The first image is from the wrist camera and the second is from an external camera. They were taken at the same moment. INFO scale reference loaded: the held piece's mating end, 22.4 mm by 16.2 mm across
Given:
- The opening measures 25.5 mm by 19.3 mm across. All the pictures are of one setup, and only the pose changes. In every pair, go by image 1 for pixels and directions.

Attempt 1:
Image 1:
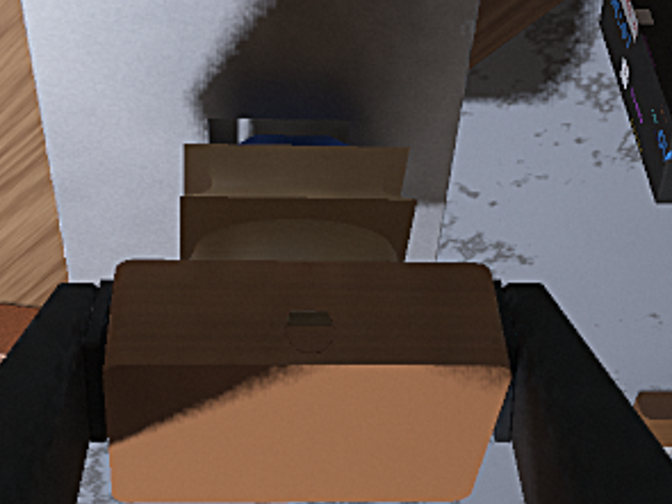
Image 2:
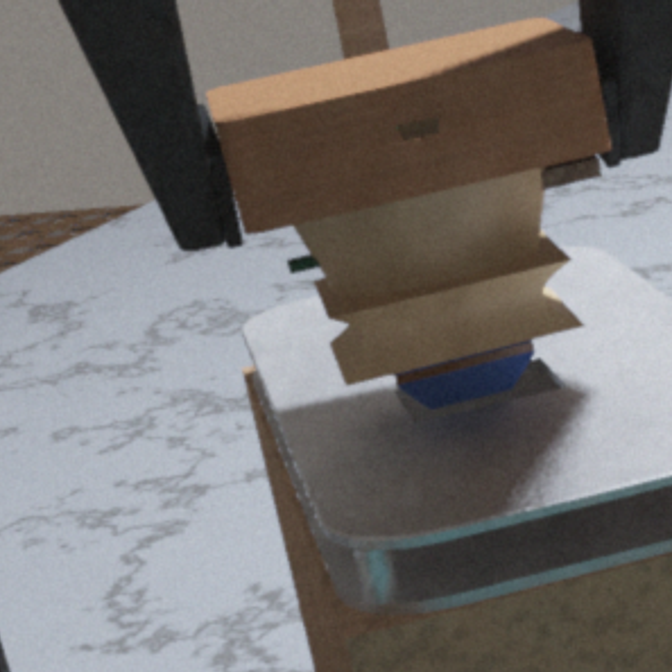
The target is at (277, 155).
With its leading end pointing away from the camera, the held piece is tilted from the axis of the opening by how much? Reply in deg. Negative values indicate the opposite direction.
0
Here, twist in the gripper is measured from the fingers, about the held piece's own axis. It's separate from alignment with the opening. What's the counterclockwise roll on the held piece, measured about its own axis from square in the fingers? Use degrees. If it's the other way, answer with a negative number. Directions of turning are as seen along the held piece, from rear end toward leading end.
-4
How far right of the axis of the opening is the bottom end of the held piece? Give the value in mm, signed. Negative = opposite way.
+2.3
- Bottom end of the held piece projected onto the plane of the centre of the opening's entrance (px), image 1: (290, 151)

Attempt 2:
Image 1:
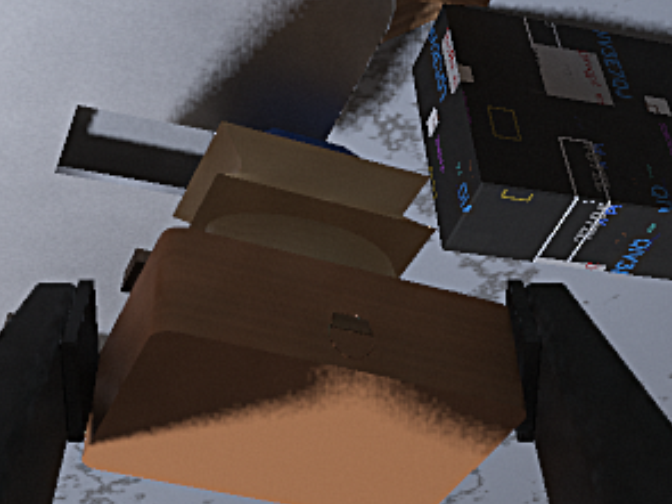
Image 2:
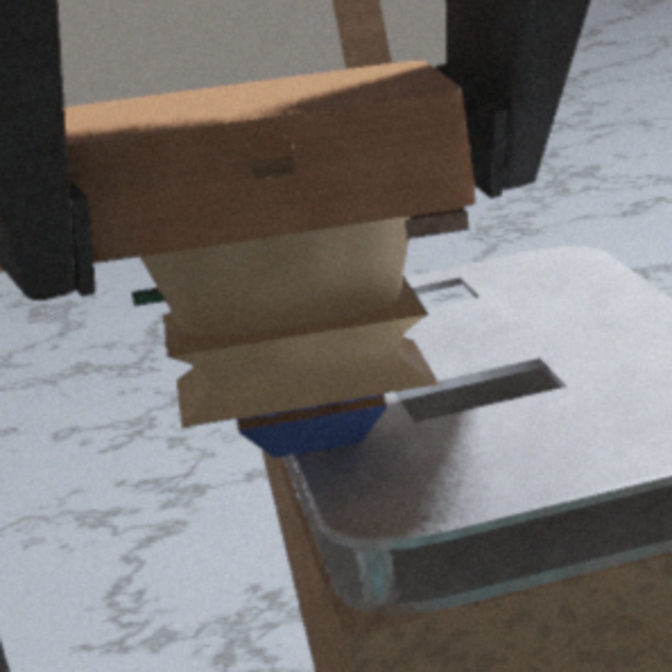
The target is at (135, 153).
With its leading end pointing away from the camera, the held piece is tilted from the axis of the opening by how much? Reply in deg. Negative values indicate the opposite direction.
+1
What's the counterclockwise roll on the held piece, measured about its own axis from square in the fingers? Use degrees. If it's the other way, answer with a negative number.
-22
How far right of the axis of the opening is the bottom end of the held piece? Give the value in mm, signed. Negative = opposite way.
+29.9
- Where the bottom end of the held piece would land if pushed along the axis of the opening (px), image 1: (299, 151)

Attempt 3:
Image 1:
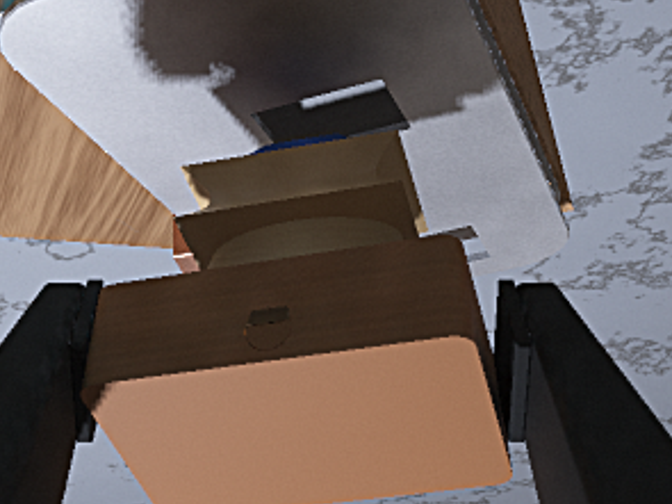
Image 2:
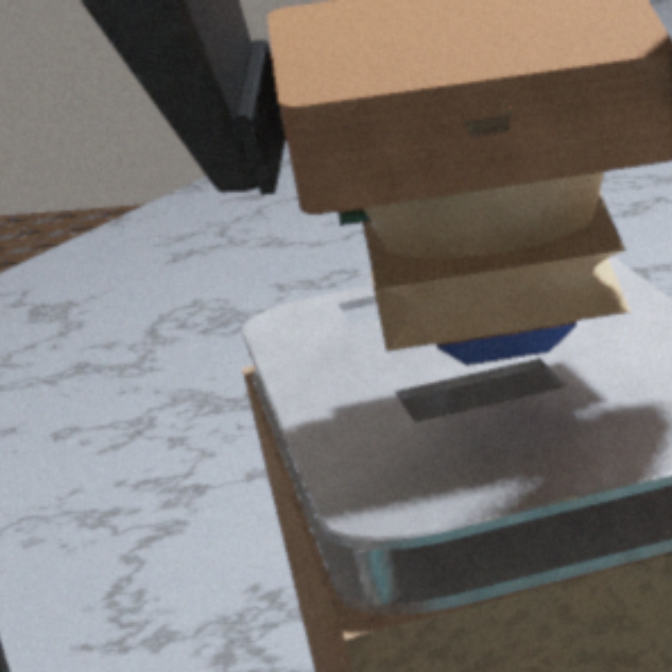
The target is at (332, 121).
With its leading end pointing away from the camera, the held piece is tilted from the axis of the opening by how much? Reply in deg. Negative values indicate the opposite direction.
+13
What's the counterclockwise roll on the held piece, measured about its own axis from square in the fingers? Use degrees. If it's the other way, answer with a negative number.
+15
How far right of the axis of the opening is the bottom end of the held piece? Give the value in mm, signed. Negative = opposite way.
-5.2
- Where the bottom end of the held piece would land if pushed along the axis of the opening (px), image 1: (304, 124)

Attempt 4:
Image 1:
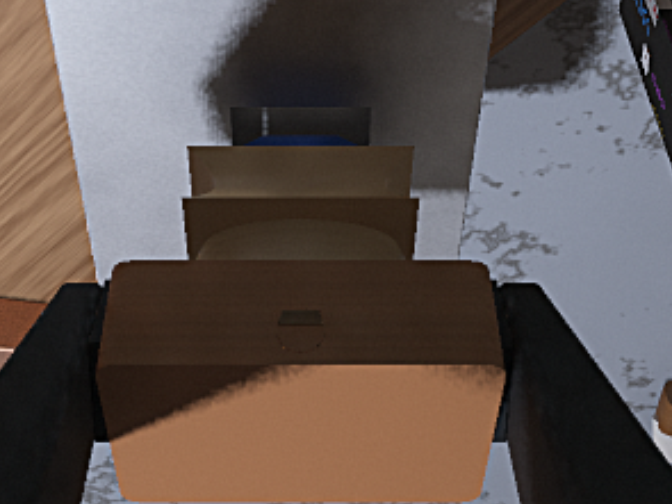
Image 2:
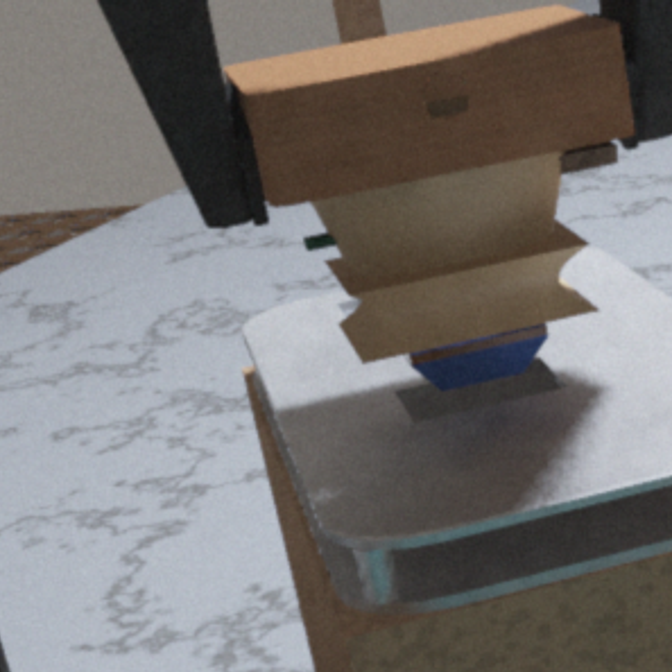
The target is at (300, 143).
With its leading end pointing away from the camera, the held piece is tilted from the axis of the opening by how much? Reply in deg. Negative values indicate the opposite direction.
0
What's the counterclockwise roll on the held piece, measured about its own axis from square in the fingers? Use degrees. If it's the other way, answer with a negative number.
0
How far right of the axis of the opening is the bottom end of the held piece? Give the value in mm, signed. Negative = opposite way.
0.0
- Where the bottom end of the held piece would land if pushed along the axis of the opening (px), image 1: (300, 143)

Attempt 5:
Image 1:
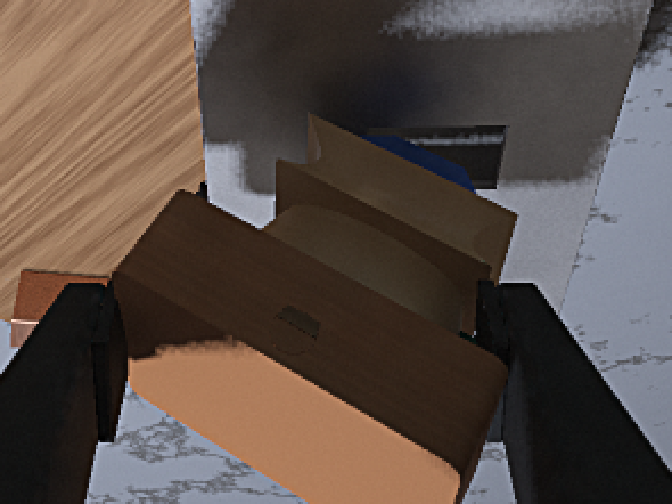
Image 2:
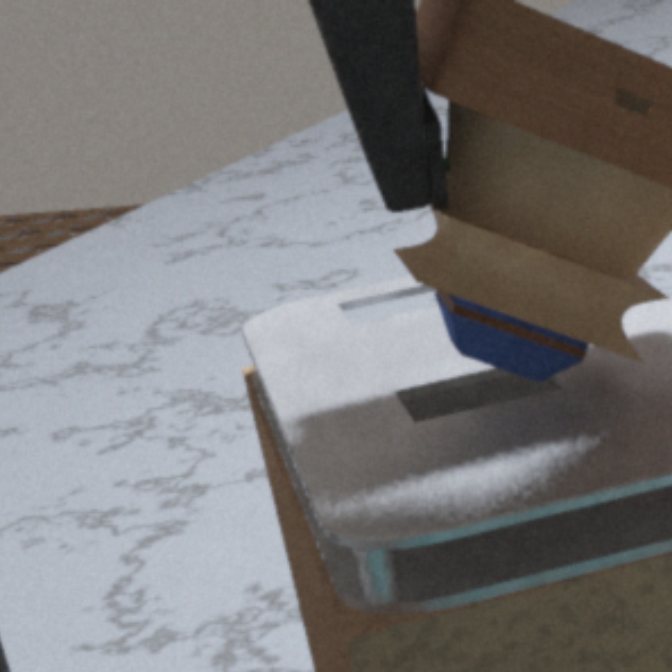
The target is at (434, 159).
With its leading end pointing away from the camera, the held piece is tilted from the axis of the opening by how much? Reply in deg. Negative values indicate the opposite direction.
+6
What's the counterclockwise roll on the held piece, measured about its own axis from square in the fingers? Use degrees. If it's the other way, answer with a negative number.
-2
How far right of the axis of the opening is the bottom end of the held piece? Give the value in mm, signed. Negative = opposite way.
-1.6
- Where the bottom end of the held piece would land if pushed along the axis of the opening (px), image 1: (423, 143)
